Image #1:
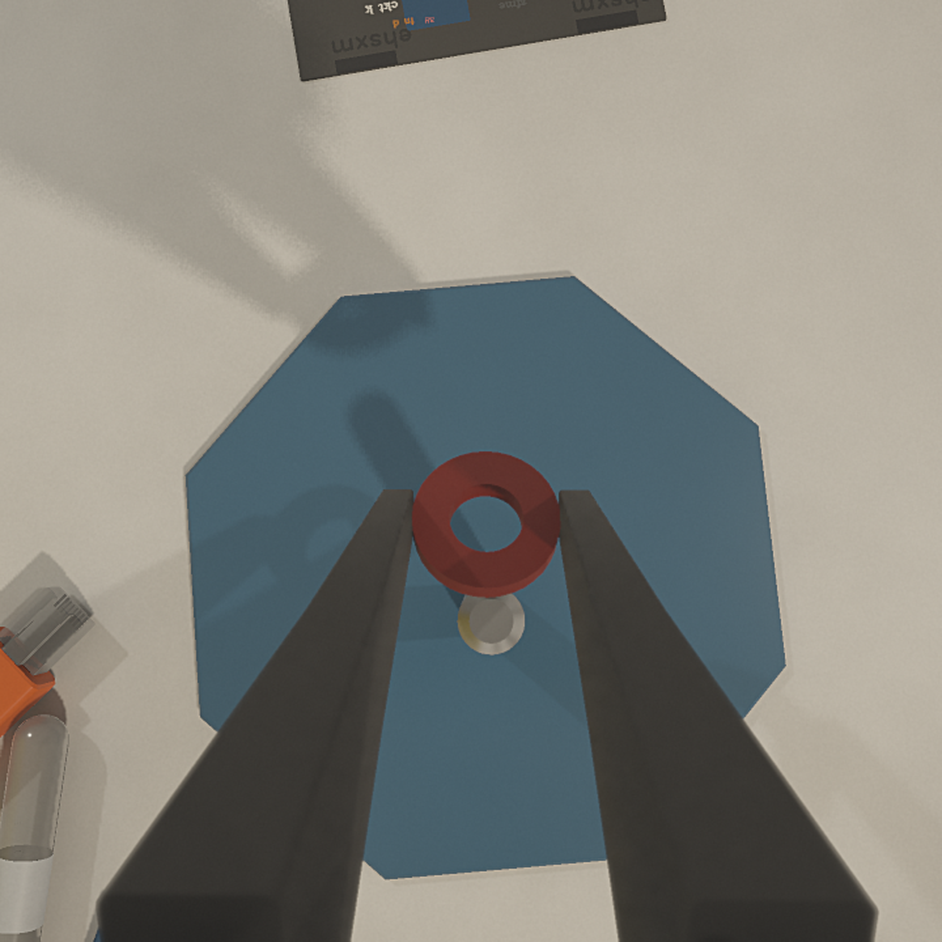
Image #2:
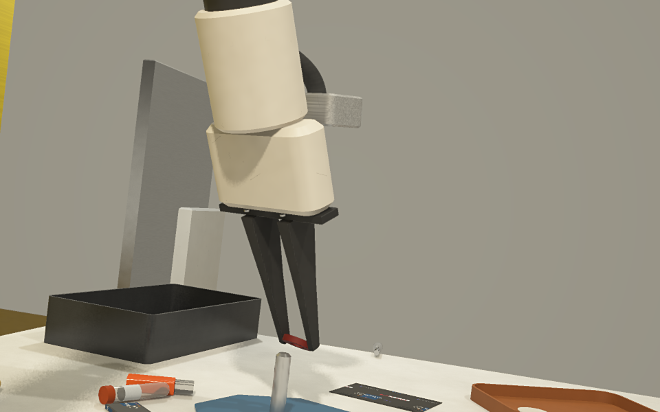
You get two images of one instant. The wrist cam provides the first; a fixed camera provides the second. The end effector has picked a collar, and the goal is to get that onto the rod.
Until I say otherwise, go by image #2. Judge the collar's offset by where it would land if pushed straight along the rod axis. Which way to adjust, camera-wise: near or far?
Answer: Near.

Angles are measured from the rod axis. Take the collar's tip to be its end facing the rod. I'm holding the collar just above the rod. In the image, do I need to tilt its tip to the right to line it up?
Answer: Yes

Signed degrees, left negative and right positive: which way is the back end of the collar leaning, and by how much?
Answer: +14°

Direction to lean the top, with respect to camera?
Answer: Toward the camera.

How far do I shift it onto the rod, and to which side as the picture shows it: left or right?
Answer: 8.8 mm to the left
